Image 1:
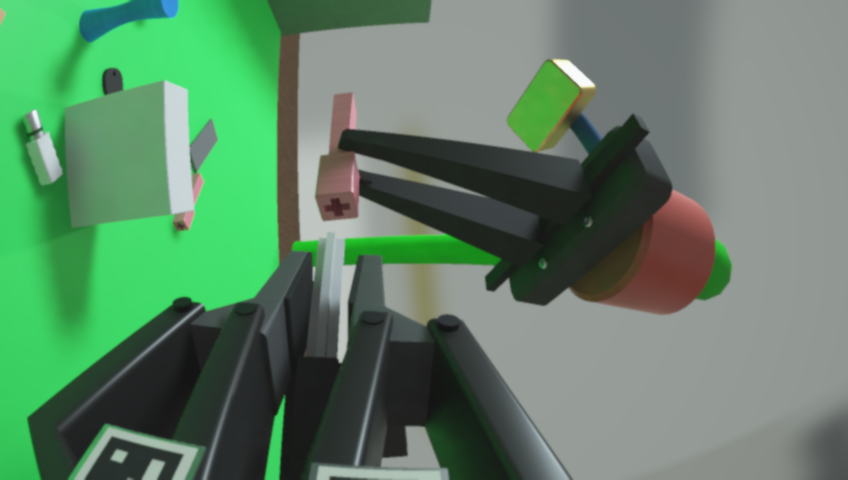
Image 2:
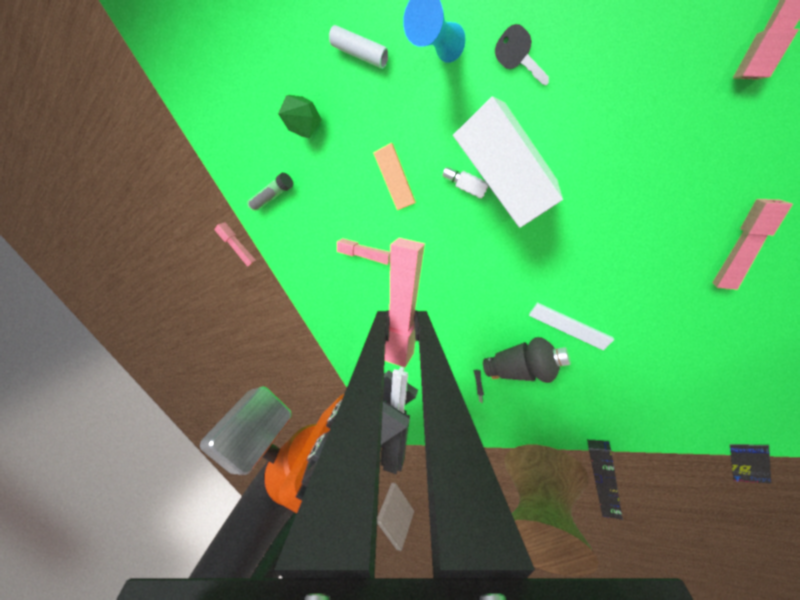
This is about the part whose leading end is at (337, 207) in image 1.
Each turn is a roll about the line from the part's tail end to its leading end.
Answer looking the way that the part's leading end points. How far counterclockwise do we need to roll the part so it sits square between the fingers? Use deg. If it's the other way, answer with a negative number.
24.0

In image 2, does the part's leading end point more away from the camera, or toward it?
away
